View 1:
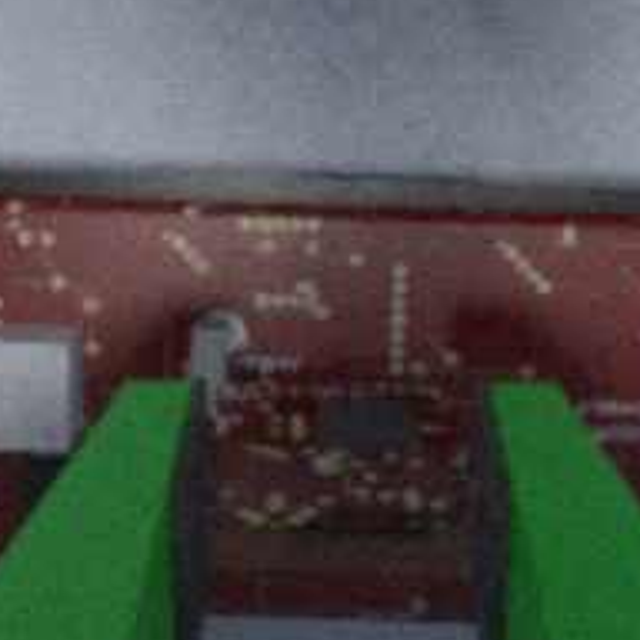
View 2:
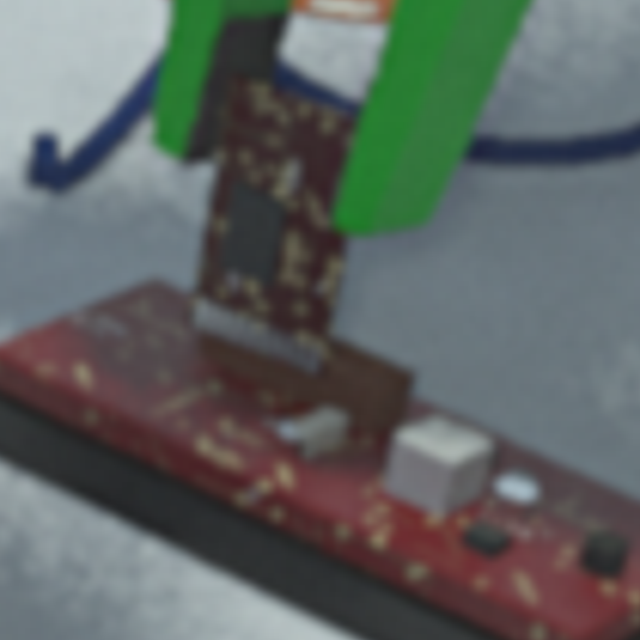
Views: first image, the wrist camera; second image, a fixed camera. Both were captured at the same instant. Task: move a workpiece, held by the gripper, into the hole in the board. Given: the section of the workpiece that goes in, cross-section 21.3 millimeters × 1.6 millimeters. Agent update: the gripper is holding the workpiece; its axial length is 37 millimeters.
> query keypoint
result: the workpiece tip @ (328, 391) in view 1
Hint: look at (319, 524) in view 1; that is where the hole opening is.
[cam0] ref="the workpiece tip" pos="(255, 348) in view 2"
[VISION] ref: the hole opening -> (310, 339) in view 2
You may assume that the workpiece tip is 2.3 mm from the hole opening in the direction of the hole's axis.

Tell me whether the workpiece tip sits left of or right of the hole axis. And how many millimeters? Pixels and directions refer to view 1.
right, 0.4 mm

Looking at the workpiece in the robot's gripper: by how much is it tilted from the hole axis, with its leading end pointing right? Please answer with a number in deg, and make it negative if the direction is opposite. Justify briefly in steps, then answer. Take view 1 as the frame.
Leading end at (328, 391)
30 mm back along its center line: (340, 488)
If it were straight, that would be at (325, 487)
The difference has a component of 14.6 px right
At about 12.72 px/mm, that's 14.6 / 12.72 = 1.1 mm
Its rear end leans asin(1.1 / 30) = 2° that way, so its leading end points left
Answer: -2

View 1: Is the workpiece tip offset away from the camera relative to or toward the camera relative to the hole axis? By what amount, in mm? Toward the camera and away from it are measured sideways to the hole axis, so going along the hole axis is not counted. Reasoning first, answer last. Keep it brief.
View 1: leading end at (328, 391), hole at (319, 524)
View 2: leading end at (255, 348), hole at (310, 339)
Let g be the gap along the axis, d the offset away from view 1's camera, and s the offset to the right in view 1
s ≈ 0.4 mm
In view 1 it looks -12.6 mm out along the axis: 0.32 g + 0.95 d = -12.6
In view 2 it looks -2.9 mm out along the axis: 0.91 g + 0.36 d + 0.19 s = -2.9
Solving: g = 2.3 mm, d = -14.0 mm
Answer: toward, 14.0 mm

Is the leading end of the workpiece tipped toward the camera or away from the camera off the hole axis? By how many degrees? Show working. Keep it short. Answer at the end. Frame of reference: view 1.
Leading end at (328, 391)
30 mm back along its center line: (340, 488)
If it were straight, that would be at (325, 487)
The difference has a component of 0.4 px away from the camera
At about 12.18 px/mm, that's 0.4 / 12.18 = 0.0 mm
Its rear end leans asin(0.0 / 30) = 0° that way
Answer: 0°
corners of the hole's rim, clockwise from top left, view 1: (210, 511), (429, 518), (428, 536), (209, 529)
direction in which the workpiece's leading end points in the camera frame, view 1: [-0.02, -0.21, 0.98]
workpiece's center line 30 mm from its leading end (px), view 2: (292, 144)
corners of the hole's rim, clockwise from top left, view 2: (242, 312), (250, 308), (379, 367), (372, 371)
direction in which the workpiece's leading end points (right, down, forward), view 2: [-0.12, 0.93, 0.36]
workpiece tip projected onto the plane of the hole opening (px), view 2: (252, 363)
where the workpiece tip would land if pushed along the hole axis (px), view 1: (329, 386)
